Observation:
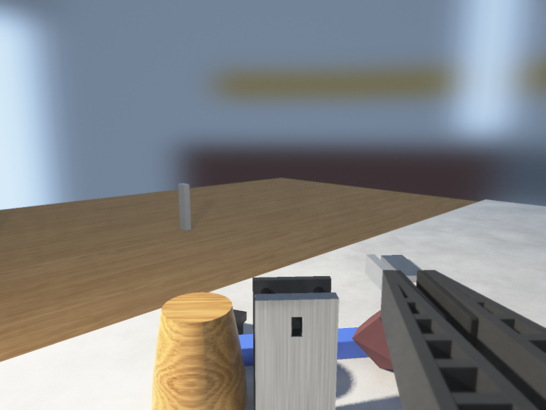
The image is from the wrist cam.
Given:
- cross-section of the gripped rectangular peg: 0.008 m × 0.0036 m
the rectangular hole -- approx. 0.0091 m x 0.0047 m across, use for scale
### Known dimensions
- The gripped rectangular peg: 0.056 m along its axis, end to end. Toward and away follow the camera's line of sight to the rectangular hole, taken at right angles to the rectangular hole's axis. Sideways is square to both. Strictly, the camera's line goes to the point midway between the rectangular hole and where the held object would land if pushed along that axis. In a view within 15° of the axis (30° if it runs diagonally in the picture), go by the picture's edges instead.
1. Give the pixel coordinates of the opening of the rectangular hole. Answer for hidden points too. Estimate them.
(297, 327)
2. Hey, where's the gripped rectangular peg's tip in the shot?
(369, 263)
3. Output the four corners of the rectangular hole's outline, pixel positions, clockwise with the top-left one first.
(291, 317), (302, 317), (302, 336), (291, 336)
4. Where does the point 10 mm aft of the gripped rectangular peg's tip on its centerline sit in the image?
(377, 271)
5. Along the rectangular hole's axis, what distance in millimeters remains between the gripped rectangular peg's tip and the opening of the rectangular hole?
6.8 mm
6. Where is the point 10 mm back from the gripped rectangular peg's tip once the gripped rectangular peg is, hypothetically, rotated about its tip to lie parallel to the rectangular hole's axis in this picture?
(377, 272)
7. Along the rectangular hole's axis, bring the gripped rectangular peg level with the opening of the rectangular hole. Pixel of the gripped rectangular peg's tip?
(365, 258)
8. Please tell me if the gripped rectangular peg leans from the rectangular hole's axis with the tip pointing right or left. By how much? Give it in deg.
2° left
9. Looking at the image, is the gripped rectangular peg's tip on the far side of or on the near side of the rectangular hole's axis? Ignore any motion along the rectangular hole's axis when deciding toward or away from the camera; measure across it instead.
Near side
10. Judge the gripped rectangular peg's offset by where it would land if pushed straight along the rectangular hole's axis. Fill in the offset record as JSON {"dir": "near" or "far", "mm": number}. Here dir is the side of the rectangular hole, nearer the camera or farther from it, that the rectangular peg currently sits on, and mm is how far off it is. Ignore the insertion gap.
{"dir": "near", "mm": 15.2}
